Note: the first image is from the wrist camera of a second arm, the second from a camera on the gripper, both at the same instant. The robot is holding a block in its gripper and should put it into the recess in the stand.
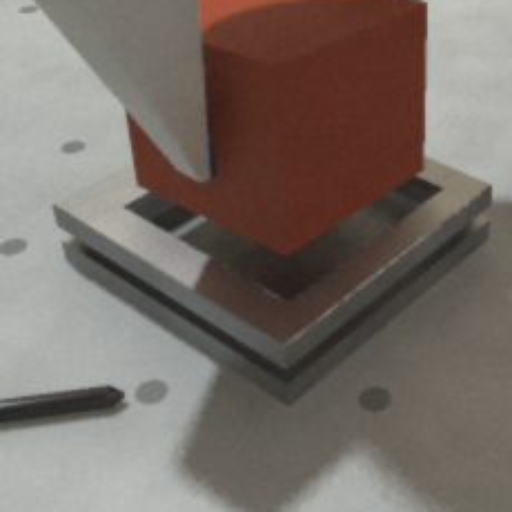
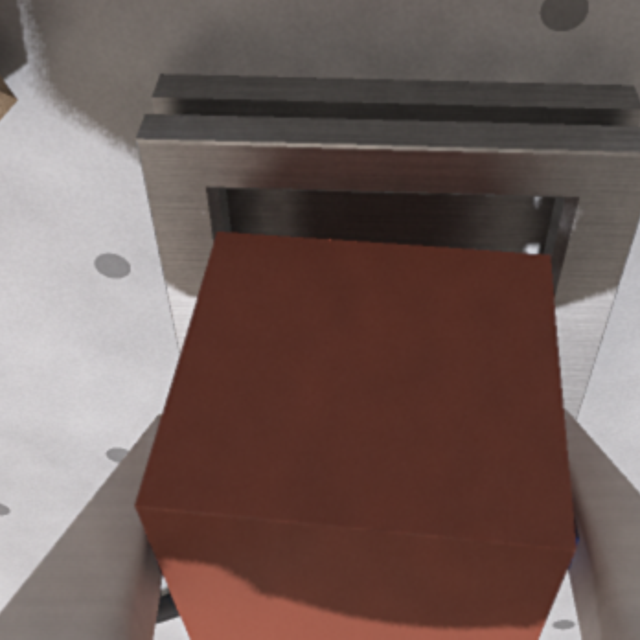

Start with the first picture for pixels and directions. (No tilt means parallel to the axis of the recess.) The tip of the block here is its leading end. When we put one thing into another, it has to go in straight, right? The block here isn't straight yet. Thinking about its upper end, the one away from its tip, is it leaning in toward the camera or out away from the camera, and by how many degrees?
Out away from the camera, 5 degrees.
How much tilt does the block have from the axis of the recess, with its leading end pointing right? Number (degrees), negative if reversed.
-1
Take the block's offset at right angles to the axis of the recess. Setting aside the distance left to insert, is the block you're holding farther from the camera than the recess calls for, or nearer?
Farther
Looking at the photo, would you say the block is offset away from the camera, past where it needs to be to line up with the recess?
Yes
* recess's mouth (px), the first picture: (286, 197)
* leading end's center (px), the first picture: (283, 178)
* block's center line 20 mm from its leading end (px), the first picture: (278, 108)
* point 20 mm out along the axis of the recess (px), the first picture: (281, 132)
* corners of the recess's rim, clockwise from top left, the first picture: (131, 206), (284, 120), (435, 189), (288, 296)
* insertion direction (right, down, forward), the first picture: [-0.02, 0.80, 0.59]
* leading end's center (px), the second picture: (378, 341)
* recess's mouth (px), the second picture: (385, 315)
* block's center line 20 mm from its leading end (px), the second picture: (369, 441)
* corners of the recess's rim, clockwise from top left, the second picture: (216, 194), (567, 204), (518, 411), (243, 402)
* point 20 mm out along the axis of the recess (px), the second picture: (384, 407)
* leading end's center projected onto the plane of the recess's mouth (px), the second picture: (379, 321)
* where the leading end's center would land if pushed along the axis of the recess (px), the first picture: (284, 193)
